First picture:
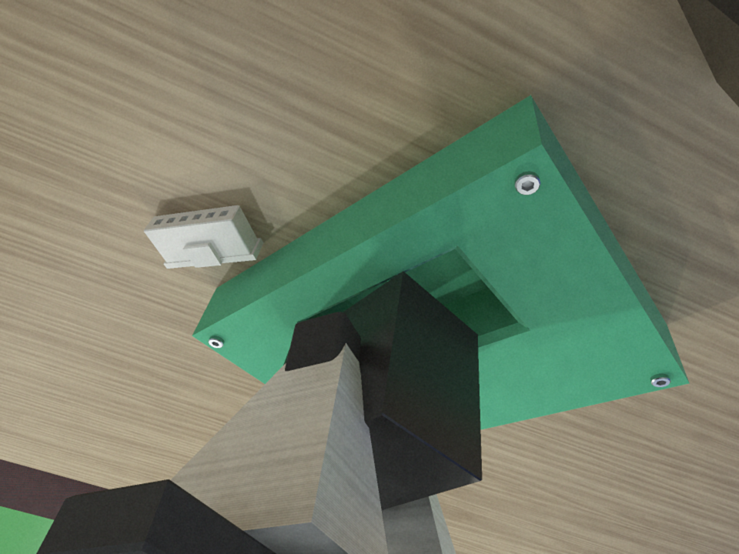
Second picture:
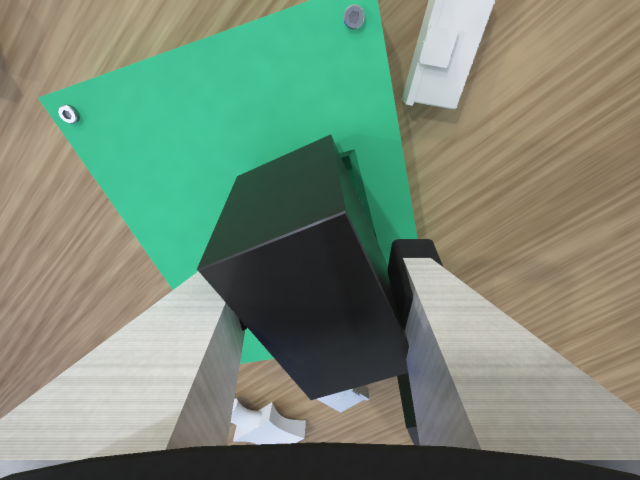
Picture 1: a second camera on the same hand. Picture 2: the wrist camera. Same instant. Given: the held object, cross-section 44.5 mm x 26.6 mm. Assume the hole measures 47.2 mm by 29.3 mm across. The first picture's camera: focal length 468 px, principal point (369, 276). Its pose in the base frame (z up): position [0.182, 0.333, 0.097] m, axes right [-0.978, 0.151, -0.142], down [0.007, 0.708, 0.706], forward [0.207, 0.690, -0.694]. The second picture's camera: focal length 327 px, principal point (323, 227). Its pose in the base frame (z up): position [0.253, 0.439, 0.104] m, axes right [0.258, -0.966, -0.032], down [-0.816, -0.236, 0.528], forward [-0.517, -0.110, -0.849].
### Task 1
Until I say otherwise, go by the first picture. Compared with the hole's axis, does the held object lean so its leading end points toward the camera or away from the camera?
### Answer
away
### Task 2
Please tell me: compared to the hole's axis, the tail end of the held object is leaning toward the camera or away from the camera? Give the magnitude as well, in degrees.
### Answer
toward, 4.3°
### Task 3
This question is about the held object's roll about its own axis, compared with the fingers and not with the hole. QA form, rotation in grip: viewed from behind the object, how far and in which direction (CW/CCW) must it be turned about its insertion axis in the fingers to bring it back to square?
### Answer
23.7° CW
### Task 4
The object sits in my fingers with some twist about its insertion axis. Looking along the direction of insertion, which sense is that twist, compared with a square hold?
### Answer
Counterclockwise
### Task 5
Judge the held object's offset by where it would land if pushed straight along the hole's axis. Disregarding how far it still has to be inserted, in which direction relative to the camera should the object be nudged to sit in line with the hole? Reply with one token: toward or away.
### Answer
toward
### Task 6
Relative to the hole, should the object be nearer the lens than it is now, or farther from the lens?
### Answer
Nearer
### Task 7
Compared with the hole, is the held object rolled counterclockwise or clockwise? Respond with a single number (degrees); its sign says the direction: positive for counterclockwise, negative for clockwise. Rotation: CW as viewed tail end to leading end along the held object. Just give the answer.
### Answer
7.5
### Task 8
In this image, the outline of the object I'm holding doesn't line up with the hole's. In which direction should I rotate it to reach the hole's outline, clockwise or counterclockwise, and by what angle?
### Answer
Clockwise, 7.5°.
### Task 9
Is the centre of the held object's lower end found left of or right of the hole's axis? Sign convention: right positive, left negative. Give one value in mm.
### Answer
-7.3
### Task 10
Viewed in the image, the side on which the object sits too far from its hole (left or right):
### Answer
Left
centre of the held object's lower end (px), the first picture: (378, 341)
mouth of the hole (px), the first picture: (408, 326)
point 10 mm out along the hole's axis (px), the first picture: (404, 357)
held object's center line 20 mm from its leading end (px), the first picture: (366, 405)
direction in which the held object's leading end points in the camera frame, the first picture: [0.15, -0.65, 0.74]
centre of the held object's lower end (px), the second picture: (318, 222)
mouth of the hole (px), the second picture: (321, 241)
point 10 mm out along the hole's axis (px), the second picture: (320, 260)
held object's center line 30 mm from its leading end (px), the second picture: (322, 298)
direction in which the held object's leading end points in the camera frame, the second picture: [-0.04, -0.55, 0.84]
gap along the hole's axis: 3.0 mm
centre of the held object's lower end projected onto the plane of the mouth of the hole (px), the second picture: (319, 217)
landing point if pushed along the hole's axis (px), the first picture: (379, 332)
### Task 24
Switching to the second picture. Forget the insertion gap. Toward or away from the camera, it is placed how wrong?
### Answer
Too much toward the camera
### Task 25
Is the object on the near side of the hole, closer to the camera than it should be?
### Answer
Yes
